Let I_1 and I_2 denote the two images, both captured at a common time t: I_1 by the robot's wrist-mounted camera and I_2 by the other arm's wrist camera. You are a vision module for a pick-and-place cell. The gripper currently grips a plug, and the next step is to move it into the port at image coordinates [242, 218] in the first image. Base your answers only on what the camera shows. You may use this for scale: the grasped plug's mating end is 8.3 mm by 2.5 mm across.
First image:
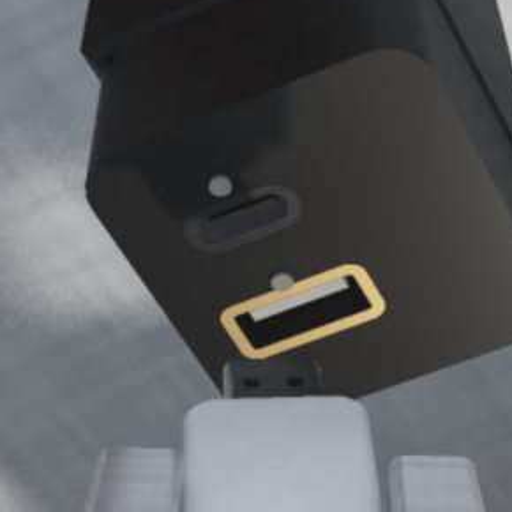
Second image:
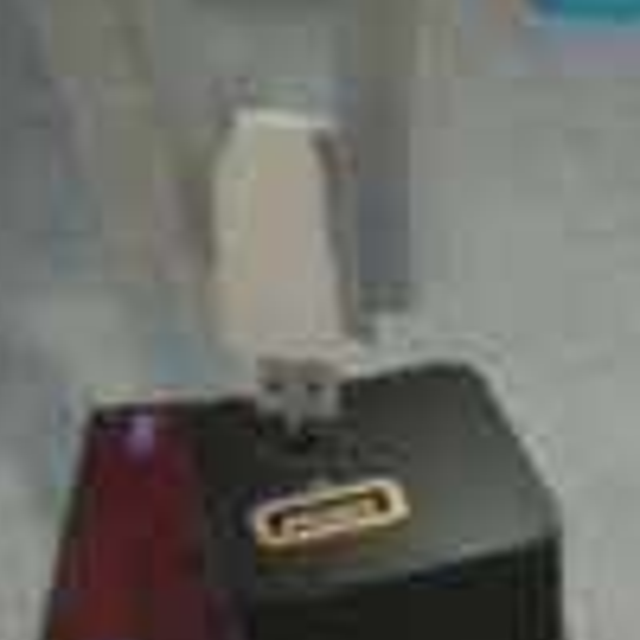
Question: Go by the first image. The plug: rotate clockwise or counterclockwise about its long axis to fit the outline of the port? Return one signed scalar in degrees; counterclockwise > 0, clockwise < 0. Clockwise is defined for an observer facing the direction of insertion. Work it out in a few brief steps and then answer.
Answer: Across its tip, its midline runs from [223, 369] to [319, 366]
Matched to the port, that would run from [228, 386] to [314, 349]
So it's rolled about 27° clockwise
So: 27
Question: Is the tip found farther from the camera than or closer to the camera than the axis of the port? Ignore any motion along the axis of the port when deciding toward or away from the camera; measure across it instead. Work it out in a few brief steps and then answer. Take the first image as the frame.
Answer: The first image: tip at [271, 368], port at [242, 218]
The second image: tip at [299, 412], port at [302, 447]
Let g be the gap along the axis, d the offset away from the first image's camera, and s the offset to the right in the first image
s ≈ 2.6 mm
In the first image it looks 12.4 mm out along the axis: 0.66 g + 0.75 d - 0.01 s = 12.4
In the second image it looks 3.5 mm out along the axis: 0.83 g - 0.53 d - 0.17 s = 3.5
Solving: g = 9.8 mm, d = 7.9 mm
So: farther
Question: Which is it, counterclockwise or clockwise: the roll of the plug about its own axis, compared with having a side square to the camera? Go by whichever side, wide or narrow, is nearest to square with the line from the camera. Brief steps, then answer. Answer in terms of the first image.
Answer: Across its tip, its midline runs from [223, 369] to [319, 366]
Square to the camera, that would run from [223, 371] to [319, 364]
So it's rolled about 4° clockwise
So: clockwise
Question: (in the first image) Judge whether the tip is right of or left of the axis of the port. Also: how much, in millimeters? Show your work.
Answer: Tip at [271, 368], port at [242, 218]
Gap along the axis ≈ 9.8 mm
Pushed straight in, it lands at [271, 285]
Its miss has a component of 28.9 px right
Scale that way ≈ 11.05 px/mm
Offset = 28.9 / 11.05 = 2.6 mm
So: 2.6 mm right
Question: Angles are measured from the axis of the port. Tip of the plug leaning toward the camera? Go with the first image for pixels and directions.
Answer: No
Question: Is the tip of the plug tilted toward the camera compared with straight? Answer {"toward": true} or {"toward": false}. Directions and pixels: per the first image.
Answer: {"toward": false}
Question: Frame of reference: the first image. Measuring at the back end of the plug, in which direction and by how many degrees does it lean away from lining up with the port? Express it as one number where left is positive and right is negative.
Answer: -2°
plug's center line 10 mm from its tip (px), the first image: [277, 452]
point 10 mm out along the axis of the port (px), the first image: [240, 300]
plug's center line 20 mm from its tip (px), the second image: [293, 224]
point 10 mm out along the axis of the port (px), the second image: [293, 367]
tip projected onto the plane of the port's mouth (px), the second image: [308, 491]
